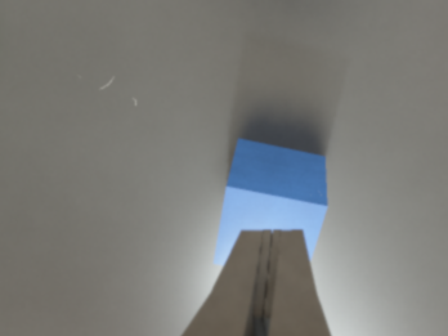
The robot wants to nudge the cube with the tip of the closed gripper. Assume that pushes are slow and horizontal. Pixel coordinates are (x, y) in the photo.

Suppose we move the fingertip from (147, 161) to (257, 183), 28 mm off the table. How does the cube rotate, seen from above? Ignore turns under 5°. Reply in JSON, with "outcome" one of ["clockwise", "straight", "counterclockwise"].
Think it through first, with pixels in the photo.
In the photo, it goes mostly right.
The center of mass is at (271, 208). Projected to the push's height, it's at (270, 214).
The push's line passes above the center of mass.
Pushing right, above the center of mass, turns it clockwise.
Answer: {"outcome": "clockwise"}
